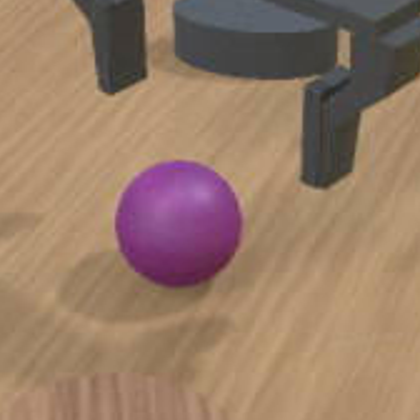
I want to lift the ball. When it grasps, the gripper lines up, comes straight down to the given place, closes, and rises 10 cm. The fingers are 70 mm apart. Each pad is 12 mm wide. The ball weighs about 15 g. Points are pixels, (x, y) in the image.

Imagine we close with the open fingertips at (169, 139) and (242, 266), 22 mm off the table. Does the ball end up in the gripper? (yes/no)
yes
